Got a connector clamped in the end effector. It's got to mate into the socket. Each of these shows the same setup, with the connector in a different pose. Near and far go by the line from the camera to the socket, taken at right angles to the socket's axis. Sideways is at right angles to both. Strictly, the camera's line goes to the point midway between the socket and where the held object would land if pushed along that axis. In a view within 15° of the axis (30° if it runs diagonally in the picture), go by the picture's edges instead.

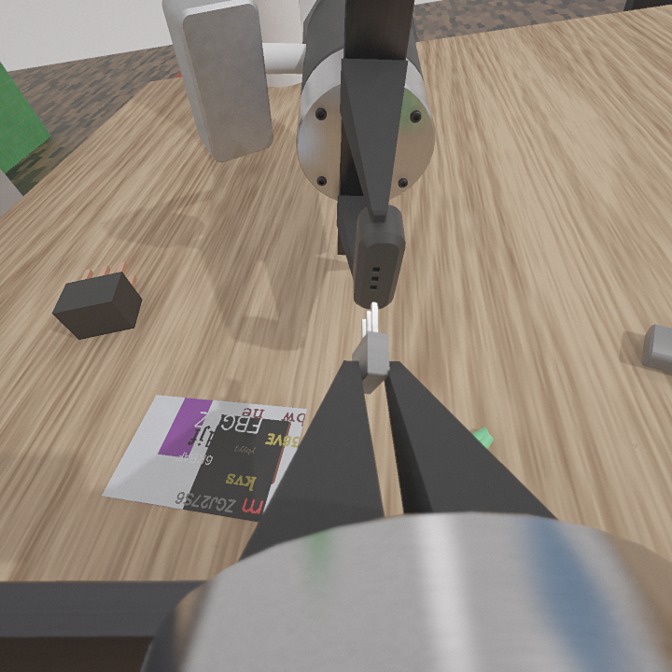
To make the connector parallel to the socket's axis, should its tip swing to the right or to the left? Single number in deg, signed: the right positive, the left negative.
-2
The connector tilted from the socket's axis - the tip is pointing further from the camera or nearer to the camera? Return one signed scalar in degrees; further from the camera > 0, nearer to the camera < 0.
-5
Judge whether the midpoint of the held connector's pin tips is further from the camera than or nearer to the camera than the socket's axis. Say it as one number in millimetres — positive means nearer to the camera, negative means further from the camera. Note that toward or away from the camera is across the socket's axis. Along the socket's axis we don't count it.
14
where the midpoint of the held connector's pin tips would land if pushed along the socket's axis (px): (365, 253)

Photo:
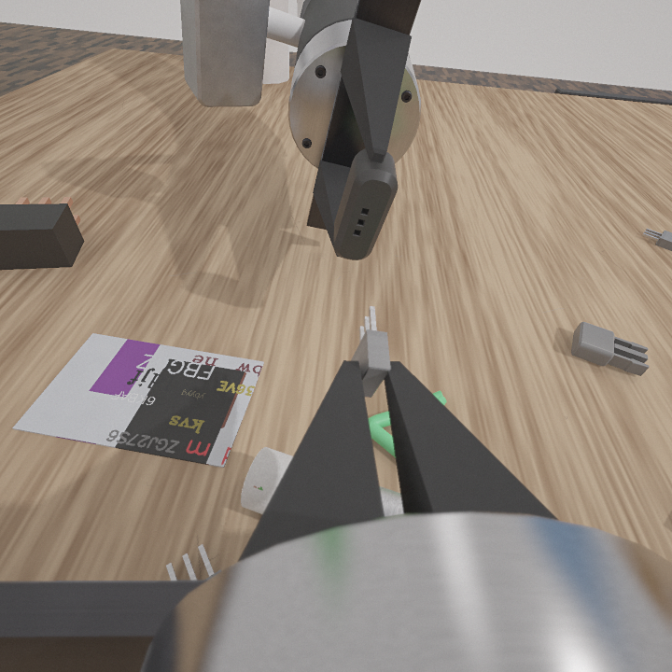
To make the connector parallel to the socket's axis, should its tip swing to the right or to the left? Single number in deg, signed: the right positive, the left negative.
0
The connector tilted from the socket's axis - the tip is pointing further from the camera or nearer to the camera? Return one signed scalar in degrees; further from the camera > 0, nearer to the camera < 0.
0
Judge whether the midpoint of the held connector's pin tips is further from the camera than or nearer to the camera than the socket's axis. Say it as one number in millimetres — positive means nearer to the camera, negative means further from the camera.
0
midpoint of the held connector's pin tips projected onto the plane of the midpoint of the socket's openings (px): (361, 223)

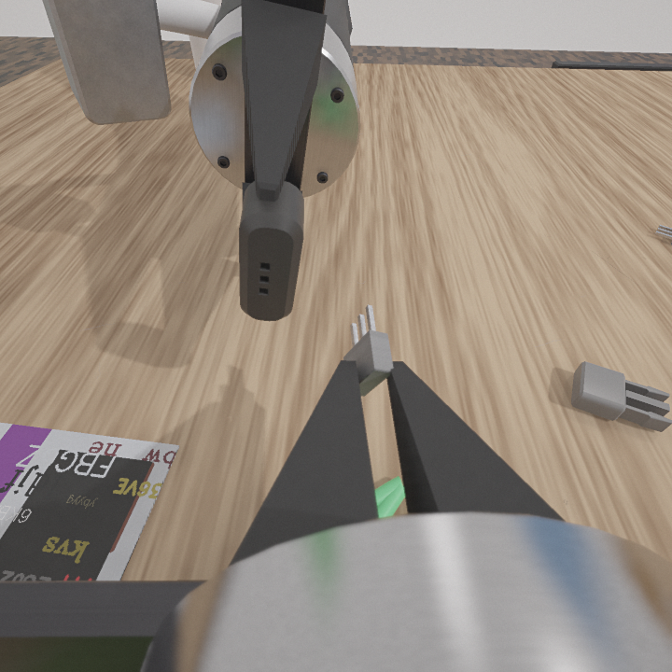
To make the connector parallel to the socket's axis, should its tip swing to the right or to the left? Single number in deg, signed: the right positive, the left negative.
2
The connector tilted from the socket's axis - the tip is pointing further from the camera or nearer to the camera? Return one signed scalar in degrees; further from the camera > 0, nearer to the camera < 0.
-2
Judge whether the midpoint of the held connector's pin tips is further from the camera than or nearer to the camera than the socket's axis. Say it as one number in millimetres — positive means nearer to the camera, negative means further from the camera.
-15
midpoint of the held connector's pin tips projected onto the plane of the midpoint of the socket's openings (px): (360, 312)

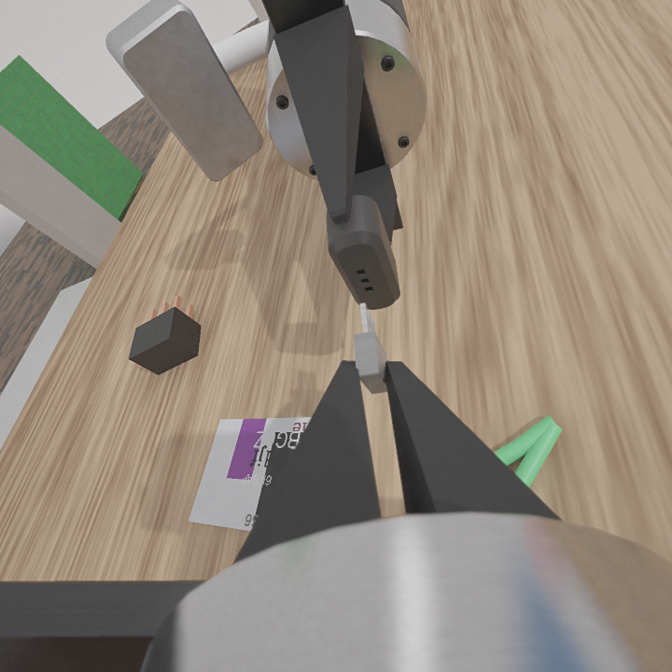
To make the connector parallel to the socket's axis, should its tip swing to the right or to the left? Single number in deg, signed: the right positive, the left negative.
0
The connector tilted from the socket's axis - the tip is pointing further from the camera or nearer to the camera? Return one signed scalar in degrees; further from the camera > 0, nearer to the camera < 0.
0
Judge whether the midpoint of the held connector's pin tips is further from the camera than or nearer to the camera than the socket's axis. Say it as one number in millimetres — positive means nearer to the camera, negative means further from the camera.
0
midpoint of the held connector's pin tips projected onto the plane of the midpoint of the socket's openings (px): (364, 281)

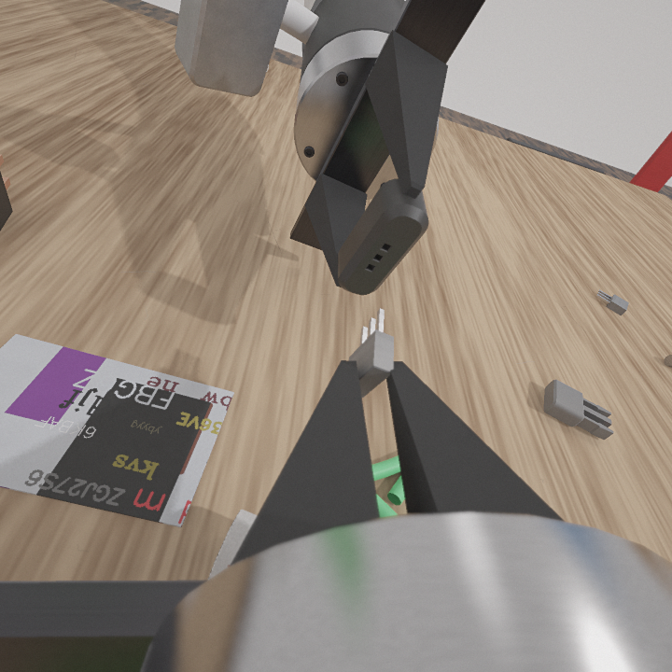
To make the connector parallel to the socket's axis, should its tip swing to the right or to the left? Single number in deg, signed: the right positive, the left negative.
-6
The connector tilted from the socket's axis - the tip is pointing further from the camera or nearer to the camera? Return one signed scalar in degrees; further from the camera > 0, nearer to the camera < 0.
3
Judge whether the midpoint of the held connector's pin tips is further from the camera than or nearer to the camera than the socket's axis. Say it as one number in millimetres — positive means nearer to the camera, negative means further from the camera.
-5
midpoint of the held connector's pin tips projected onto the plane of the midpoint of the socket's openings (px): (368, 268)

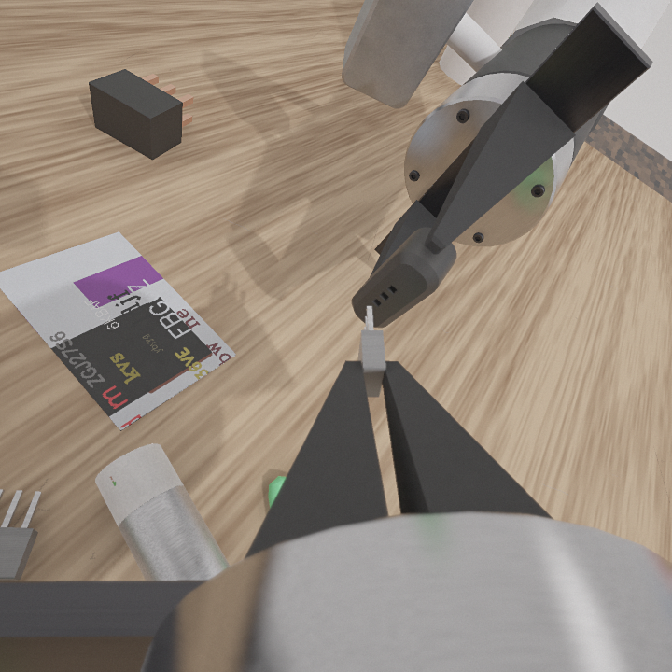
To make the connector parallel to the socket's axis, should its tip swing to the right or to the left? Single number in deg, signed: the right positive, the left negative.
31
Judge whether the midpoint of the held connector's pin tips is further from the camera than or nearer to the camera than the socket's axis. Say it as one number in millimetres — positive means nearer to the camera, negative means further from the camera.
0
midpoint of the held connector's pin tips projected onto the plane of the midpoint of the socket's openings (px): (384, 296)

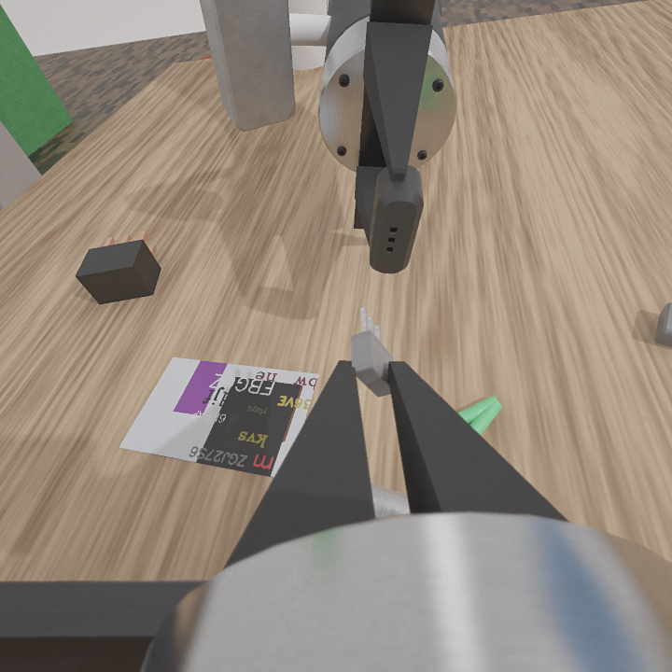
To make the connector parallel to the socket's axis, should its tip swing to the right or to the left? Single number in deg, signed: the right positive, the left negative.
3
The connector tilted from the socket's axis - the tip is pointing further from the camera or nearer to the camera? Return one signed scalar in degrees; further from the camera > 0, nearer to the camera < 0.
5
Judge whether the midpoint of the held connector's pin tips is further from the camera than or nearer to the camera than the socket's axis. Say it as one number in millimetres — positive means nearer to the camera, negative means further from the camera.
7
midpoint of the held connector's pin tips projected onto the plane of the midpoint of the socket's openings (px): (371, 228)

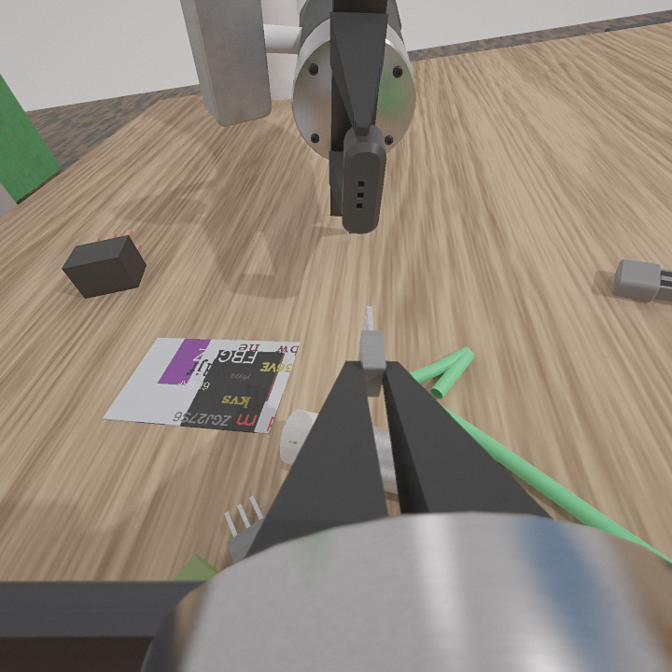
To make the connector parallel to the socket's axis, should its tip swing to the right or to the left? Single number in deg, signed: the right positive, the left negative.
0
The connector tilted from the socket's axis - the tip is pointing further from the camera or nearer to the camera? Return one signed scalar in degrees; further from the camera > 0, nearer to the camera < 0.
0
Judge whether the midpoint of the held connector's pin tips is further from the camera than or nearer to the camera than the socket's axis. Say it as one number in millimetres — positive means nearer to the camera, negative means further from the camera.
0
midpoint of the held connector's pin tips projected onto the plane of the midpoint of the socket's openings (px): (360, 195)
